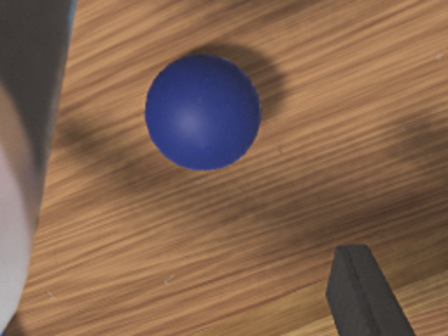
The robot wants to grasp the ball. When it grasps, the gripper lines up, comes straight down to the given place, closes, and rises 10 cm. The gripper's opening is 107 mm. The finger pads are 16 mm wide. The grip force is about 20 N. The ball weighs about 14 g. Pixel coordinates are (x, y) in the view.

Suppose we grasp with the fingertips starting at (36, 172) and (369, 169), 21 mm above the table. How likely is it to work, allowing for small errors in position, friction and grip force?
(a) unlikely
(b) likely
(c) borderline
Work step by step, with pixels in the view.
Way in: clear.
The fingers overlap it by 9 mm from their tips.
They only catch its edge, so the first finger pushes it aside.
Answer: a
